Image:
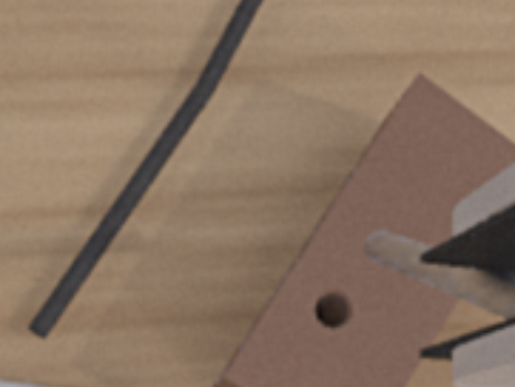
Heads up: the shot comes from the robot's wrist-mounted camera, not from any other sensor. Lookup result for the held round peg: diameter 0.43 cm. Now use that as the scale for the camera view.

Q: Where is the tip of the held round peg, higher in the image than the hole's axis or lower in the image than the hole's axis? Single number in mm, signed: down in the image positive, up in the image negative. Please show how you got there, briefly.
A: Tip at (378, 245), hole at (332, 309)
Gap along the axis ≈ 8.4 mm
Pushed straight in, it lands at (361, 262)
Its miss has a component of 48.2 px up in the image
Scale that way ≈ 6.42 px/mm
Offset = 48.2 / 6.42 = 7.5 mm
So: -7.5
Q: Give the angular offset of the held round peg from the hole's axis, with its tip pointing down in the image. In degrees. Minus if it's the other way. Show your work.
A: Tip at (378, 245)
30 mm back along its center line: (450, 273)
If it were straight, that would be at (465, 164)
The difference has a component of 102.2 px down in the image
At about 8.69 px/mm, that's 102.2 / 8.69 = 11.8 mm
Its rear end leans asin(11.8 / 30) = 23° that way, so its tip points up in the image
So: -23
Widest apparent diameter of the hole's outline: 36 px
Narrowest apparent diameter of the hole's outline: 34 px
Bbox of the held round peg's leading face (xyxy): [364, 230, 393, 261]
